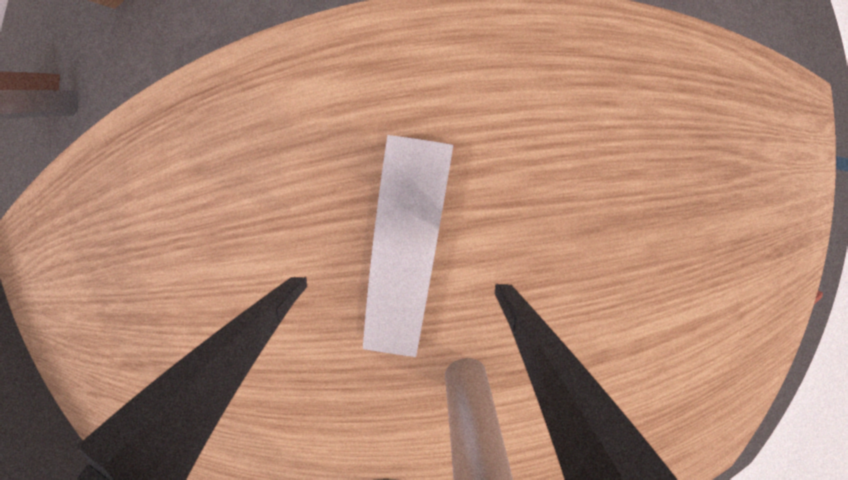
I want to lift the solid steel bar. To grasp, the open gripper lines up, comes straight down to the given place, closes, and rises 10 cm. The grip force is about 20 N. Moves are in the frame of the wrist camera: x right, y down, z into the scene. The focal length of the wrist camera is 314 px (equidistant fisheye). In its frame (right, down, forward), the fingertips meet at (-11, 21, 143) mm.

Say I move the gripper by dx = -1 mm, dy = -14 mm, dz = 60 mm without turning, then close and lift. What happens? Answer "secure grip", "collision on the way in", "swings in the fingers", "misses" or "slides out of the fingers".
secure grip

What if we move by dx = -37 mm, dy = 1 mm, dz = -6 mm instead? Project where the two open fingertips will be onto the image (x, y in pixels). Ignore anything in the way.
(237, 282) and (415, 294)

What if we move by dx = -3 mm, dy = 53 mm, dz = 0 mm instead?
(309, 382) and (484, 391)

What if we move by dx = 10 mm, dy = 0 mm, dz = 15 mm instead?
(335, 278) and (507, 283)

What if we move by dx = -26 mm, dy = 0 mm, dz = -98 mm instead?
(92, 320) and (469, 385)

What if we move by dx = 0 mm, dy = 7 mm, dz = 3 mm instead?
(309, 294) and (493, 301)

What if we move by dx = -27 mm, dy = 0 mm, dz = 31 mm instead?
(284, 273) and (434, 280)

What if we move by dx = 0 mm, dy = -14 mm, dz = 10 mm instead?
(313, 251) and (490, 256)

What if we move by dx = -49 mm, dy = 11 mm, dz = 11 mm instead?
(236, 295) and (391, 308)
